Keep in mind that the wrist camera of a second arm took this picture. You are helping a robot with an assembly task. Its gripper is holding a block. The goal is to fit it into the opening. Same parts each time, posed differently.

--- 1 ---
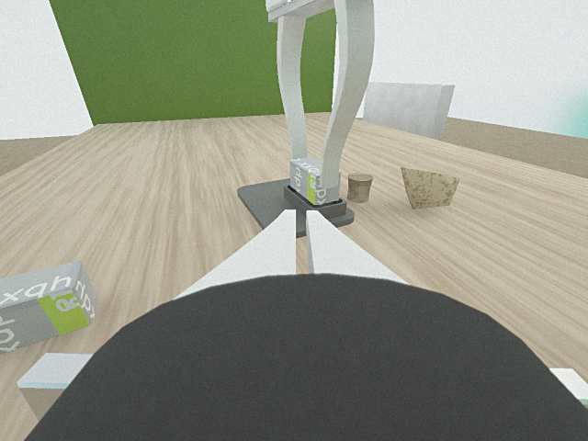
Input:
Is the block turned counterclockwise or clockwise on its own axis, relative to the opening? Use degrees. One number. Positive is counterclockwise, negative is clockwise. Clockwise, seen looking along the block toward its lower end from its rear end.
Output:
0.0
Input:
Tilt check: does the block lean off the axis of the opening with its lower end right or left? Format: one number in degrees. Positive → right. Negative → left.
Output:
0.0
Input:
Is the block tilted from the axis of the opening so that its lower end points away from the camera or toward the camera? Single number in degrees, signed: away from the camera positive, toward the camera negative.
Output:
0.0
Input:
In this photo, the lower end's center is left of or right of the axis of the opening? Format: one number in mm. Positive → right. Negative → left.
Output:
0
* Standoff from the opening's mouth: 0 mm

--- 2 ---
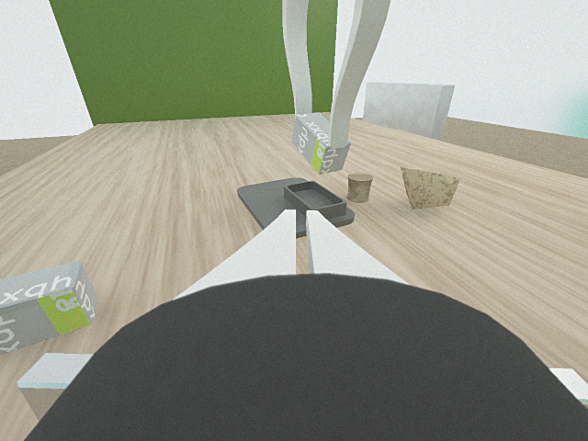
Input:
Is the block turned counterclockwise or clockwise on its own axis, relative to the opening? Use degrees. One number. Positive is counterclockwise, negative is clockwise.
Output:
3.1
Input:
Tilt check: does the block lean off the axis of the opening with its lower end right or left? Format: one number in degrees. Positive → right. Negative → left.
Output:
-10.3
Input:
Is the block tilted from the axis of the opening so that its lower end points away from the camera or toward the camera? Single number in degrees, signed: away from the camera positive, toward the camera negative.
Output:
17.9
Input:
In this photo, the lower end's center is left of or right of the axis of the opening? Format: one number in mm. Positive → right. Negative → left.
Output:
1
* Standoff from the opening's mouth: 32 mm

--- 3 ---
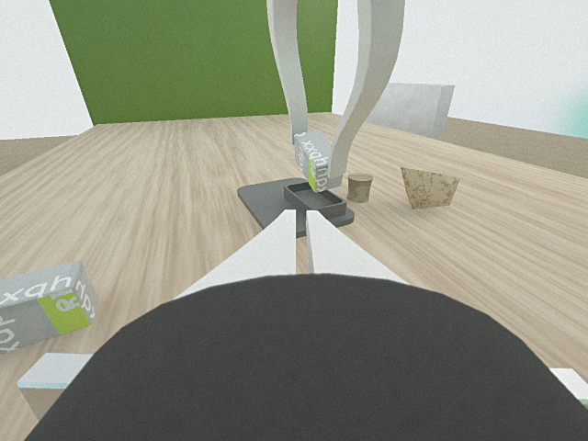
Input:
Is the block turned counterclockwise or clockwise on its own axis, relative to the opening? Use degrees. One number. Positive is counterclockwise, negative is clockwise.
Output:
-6.6
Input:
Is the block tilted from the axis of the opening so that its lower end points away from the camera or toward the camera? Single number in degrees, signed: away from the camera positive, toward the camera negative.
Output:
19.2
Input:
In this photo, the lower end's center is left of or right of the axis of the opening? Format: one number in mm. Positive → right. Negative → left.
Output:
3
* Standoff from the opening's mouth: 19 mm
